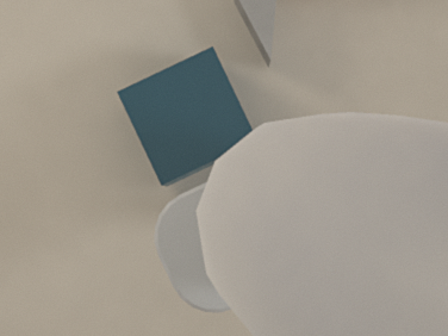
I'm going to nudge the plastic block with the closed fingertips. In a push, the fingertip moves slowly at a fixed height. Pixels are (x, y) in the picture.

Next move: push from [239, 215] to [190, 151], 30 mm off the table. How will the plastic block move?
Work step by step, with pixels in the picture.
In the picture, it goes mostly up.
The center of mass is at [189, 119].
The push's line passes left of the center of mass.
Pushing up, left of the center of mass, turns it clockwise.
Answer: It slides, and turns clockwise by about 5° (seen from above).
